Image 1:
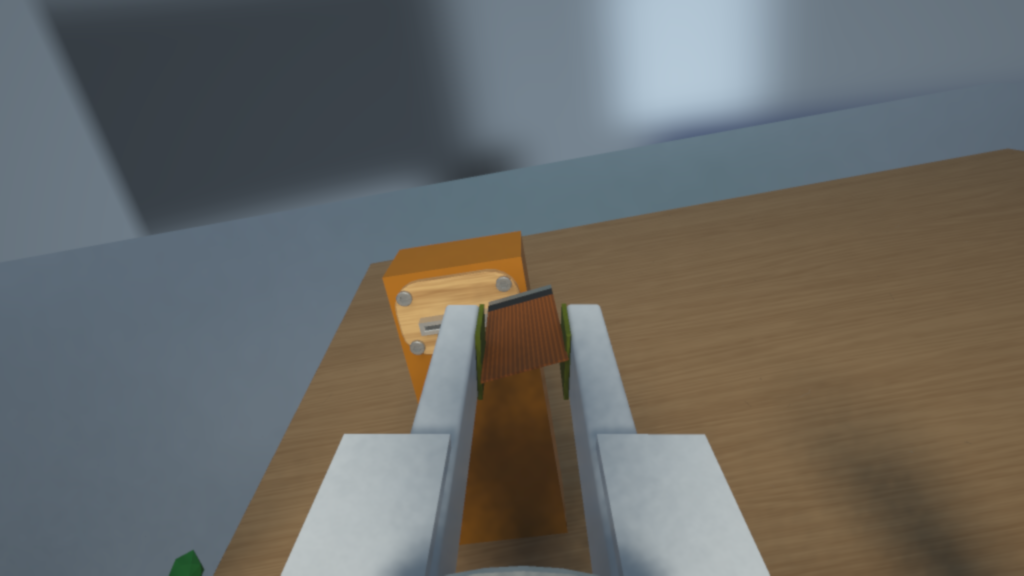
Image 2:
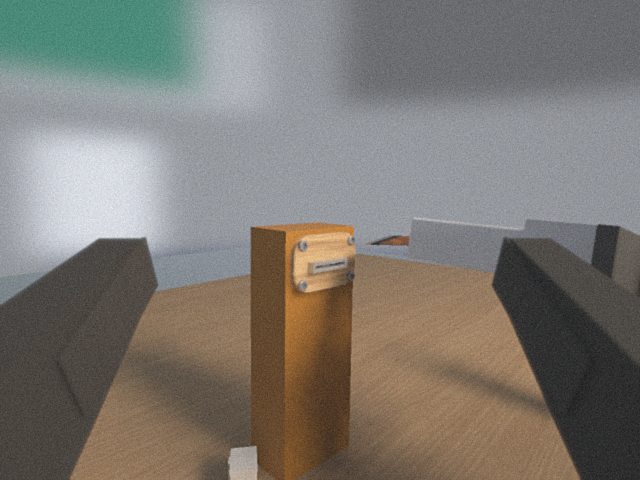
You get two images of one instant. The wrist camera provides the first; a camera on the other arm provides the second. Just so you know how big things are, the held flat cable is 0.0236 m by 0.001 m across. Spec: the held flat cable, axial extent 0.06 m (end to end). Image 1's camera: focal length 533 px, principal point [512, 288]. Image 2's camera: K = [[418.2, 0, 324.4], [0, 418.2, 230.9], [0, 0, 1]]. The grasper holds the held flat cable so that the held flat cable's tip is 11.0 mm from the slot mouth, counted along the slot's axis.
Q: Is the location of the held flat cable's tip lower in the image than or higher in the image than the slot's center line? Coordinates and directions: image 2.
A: Higher

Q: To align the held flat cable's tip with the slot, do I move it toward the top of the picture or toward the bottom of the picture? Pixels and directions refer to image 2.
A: Down

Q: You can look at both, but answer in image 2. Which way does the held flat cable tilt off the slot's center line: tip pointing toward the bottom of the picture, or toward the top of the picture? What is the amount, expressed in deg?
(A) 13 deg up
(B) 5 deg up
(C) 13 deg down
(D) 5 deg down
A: D

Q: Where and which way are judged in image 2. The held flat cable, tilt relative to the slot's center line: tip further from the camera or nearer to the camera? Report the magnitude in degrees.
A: Nearer, 1 deg

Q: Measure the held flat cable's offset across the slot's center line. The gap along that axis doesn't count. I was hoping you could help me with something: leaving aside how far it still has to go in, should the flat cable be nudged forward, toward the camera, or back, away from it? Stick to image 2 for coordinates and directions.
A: forward

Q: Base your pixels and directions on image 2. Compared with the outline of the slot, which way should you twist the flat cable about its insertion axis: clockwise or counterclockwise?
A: Twist it clockwise.

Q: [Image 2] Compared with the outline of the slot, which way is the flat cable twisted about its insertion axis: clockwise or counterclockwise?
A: It's twisted counterclockwise.

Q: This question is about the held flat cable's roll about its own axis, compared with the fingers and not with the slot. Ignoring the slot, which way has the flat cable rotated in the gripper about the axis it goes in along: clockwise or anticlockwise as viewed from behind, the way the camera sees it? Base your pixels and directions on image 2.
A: anticlockwise

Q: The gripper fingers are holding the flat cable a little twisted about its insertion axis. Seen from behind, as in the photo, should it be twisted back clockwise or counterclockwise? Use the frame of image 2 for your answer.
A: Clockwise

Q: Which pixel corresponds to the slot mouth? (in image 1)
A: [454, 324]

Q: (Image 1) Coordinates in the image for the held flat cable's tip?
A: [519, 294]

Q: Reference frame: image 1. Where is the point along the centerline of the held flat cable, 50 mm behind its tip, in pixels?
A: [523, 354]

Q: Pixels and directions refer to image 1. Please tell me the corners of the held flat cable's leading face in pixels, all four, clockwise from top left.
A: [488, 301], [550, 284], [551, 286], [489, 304]

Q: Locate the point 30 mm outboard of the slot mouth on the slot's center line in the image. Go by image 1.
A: [445, 364]

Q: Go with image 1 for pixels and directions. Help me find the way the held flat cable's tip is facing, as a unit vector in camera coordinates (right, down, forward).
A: [-0.01, -0.32, 0.95]

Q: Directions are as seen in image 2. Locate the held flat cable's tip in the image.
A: [377, 240]

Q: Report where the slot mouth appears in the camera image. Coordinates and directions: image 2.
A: [331, 265]

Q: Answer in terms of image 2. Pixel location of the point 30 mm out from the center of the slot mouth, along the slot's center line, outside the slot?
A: [371, 273]

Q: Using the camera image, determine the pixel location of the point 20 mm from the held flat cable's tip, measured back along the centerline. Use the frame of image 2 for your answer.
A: [405, 240]

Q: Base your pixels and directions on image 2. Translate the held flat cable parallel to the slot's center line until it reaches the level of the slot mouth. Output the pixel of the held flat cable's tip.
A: [363, 238]

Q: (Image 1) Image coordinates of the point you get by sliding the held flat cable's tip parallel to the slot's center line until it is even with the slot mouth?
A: [519, 282]
